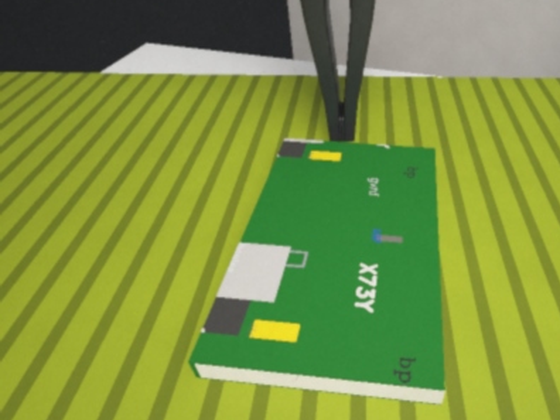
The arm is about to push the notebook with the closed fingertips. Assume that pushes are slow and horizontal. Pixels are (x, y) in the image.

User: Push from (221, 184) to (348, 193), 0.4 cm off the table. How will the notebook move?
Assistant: It slides, and turns clockwise by about 25° (seen from above).
